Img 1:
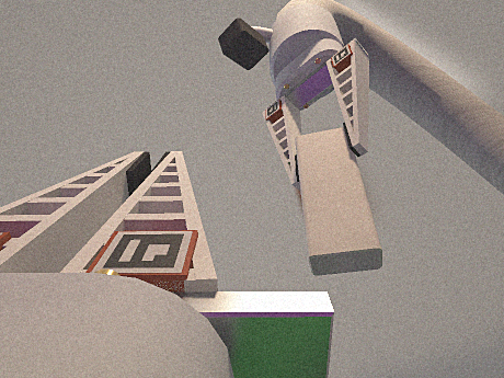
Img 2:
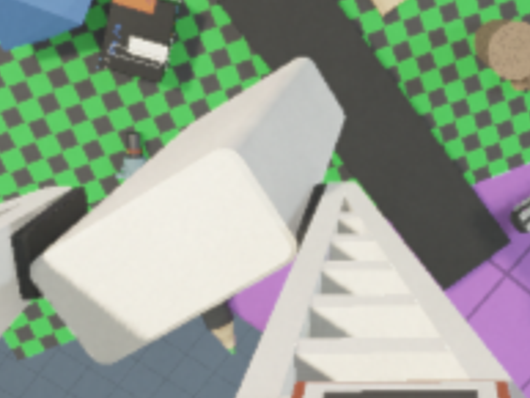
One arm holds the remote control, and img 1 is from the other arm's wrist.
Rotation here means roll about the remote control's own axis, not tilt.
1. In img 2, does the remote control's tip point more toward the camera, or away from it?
away
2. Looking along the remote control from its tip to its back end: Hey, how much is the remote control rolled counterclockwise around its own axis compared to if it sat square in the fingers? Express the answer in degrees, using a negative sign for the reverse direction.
-29.4
